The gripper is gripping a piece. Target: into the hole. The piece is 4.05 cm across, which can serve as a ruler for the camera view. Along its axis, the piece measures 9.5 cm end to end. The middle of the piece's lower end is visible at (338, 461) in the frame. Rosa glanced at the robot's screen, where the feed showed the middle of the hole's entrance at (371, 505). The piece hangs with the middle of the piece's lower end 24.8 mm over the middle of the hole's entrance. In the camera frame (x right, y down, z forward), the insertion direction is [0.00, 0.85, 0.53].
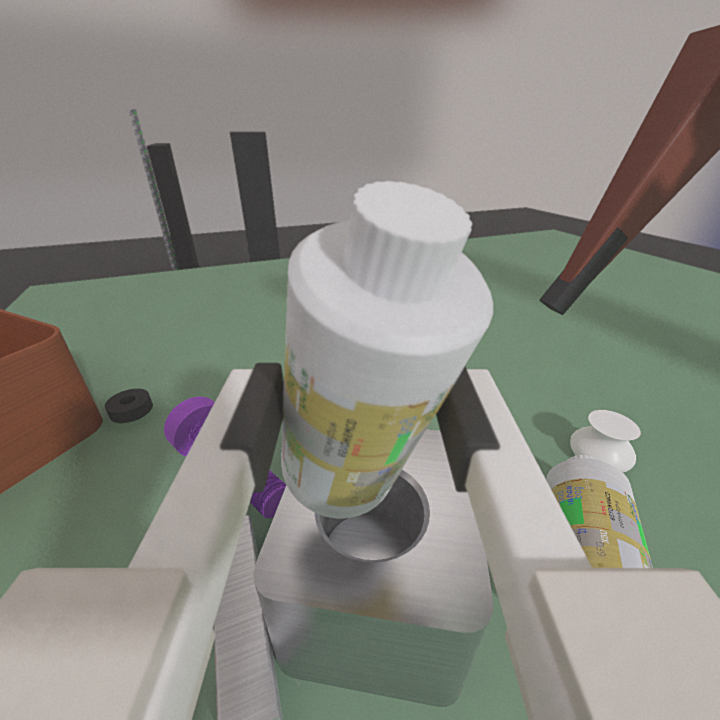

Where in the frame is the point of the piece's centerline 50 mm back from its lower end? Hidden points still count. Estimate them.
(364, 375)
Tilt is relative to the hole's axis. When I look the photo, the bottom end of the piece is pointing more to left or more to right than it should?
left
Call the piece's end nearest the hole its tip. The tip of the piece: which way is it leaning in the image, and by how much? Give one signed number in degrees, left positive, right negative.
9.8°
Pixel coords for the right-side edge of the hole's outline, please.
(424, 504)
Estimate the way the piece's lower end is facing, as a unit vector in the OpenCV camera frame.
[-0.17, 0.65, 0.74]
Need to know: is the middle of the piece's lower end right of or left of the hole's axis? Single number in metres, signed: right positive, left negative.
-0.012
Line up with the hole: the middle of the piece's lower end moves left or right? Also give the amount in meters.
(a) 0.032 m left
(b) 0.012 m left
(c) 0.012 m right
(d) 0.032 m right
c
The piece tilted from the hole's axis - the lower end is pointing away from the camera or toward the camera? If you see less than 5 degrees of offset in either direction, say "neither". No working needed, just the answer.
Away
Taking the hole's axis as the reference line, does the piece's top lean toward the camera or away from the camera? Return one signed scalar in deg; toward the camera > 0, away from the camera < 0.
16.9
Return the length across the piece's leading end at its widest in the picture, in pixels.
101 px
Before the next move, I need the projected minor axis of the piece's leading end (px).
94 px
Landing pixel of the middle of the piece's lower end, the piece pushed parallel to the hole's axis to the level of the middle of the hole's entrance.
(340, 506)
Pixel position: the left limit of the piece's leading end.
(287, 458)
